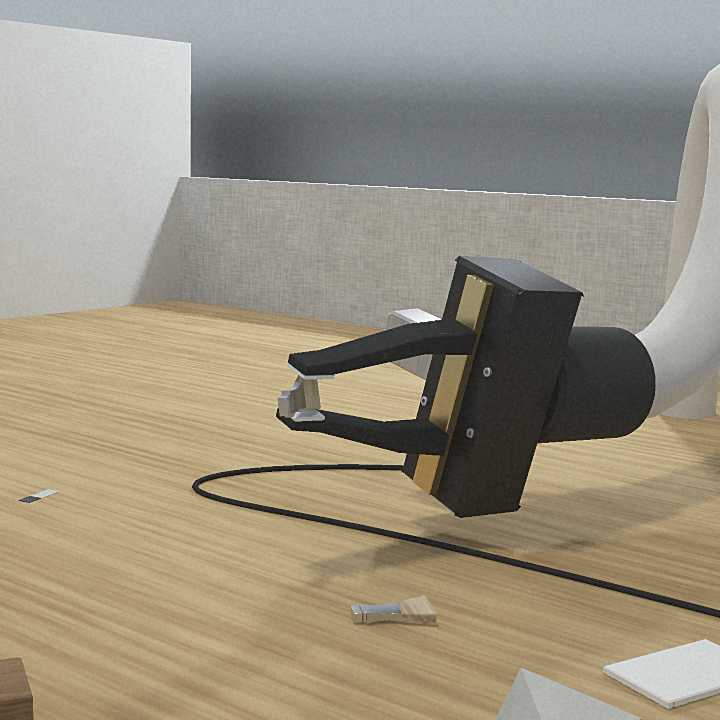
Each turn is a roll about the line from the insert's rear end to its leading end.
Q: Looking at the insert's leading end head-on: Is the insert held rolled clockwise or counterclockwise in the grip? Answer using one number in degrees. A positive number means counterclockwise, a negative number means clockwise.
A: +20.7
